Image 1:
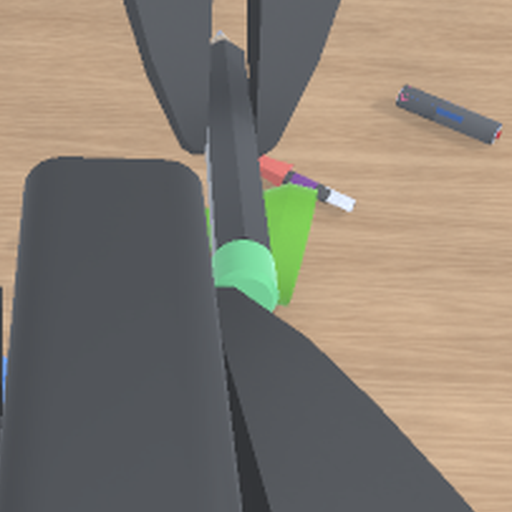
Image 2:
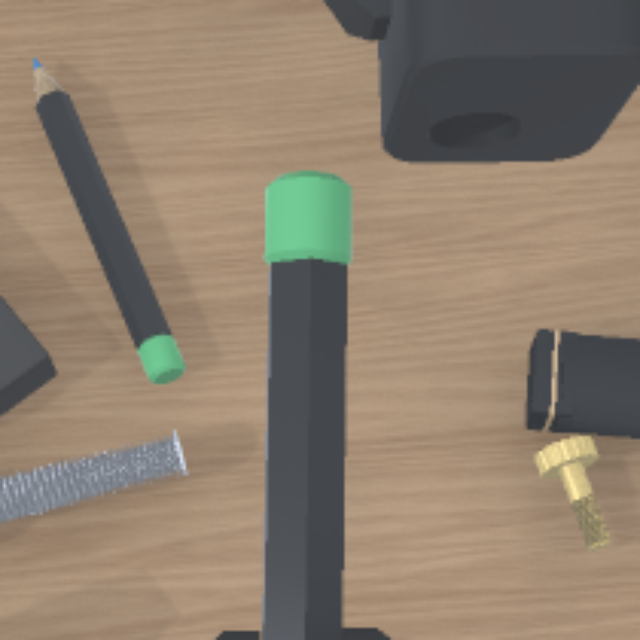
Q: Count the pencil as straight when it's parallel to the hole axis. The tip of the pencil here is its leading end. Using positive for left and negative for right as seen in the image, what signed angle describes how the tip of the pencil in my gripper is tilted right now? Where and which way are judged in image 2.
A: -3°

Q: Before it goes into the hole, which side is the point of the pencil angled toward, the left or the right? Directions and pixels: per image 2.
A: It's angled toward the right.

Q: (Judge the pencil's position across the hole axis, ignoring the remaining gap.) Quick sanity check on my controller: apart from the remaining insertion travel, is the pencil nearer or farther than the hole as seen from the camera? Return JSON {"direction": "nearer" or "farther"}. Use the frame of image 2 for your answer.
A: {"direction": "farther"}

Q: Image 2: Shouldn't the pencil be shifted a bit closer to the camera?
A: Yes

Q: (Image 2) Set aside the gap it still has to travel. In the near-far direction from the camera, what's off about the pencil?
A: It's too far from the camera.

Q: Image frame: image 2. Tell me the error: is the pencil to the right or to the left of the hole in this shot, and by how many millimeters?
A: To the left, 18.6 millimeters

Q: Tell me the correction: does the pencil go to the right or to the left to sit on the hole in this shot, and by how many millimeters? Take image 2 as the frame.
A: To the right, 18.6 millimeters

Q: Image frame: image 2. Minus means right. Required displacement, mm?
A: -18.6 mm

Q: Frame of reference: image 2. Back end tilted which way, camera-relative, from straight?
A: Away from the camera.
